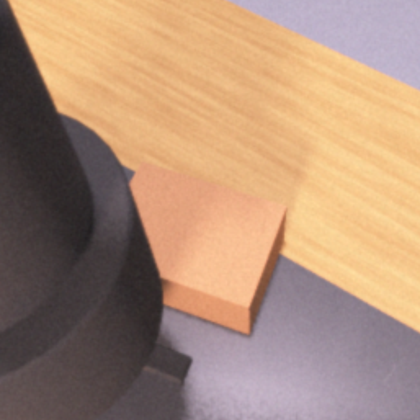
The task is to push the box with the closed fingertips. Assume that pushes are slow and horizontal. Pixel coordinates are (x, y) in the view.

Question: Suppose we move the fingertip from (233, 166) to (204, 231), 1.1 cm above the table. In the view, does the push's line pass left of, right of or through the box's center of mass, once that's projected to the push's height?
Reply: Through it

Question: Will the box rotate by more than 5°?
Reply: No.
